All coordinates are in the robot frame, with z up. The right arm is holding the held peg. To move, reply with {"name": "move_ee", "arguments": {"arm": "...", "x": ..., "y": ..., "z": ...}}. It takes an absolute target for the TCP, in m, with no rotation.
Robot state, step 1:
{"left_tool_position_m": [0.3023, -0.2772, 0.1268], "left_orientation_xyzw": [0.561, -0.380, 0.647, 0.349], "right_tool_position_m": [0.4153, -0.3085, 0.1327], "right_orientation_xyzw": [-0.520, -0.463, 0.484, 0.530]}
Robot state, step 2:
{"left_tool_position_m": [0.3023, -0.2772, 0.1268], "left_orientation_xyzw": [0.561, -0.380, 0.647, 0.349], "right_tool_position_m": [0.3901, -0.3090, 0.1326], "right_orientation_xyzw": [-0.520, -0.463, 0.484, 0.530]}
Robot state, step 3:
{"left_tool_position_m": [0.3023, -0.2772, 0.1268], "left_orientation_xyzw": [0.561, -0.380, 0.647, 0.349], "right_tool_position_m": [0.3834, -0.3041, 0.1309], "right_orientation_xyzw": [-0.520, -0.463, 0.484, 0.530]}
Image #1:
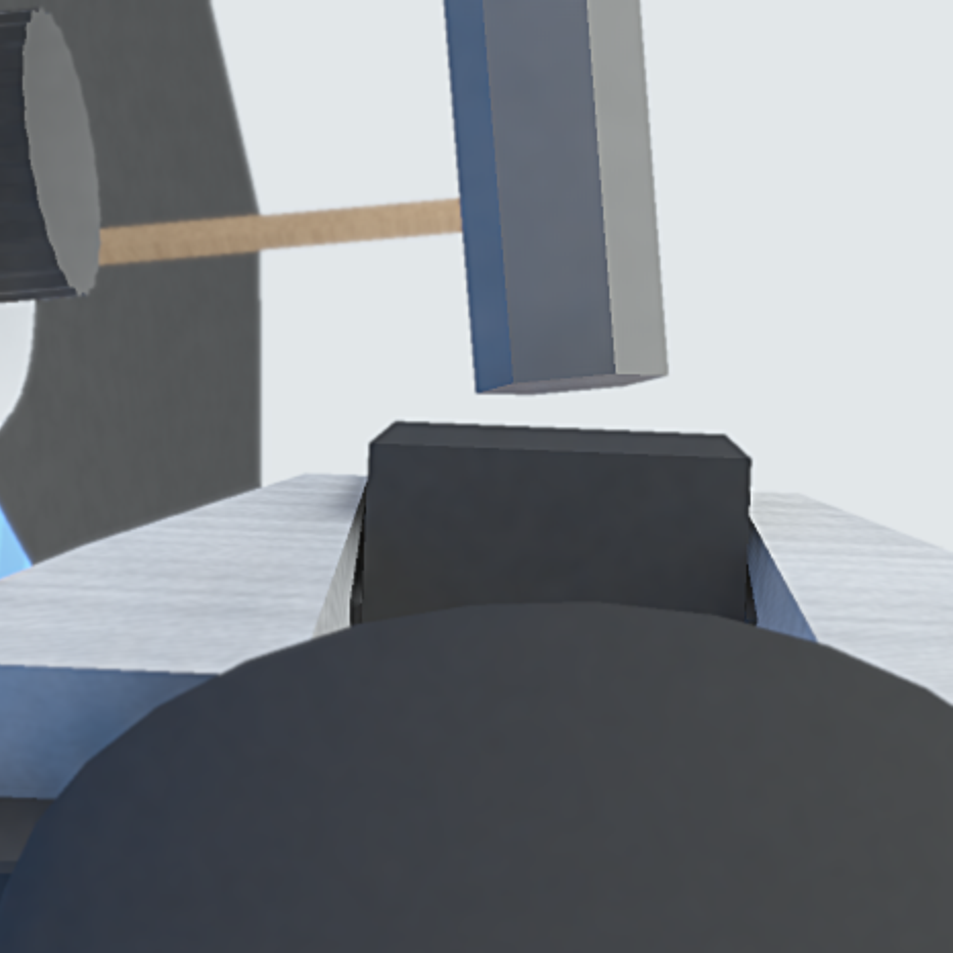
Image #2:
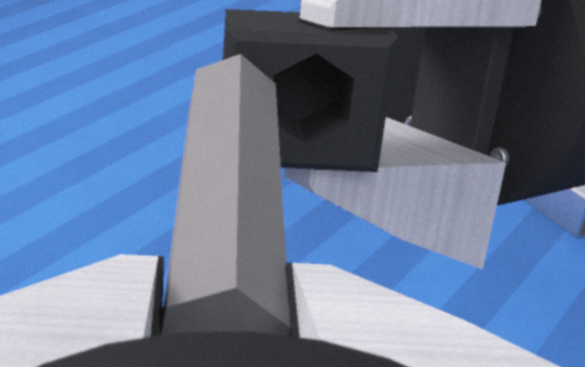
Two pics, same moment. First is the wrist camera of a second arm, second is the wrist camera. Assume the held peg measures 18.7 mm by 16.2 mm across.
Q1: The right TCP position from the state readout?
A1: [0.3834, -0.3041, 0.1309]
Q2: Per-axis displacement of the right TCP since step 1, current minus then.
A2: [-0.0319, 0.0044, -0.0018]
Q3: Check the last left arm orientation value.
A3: [0.561, -0.380, 0.647, 0.349]
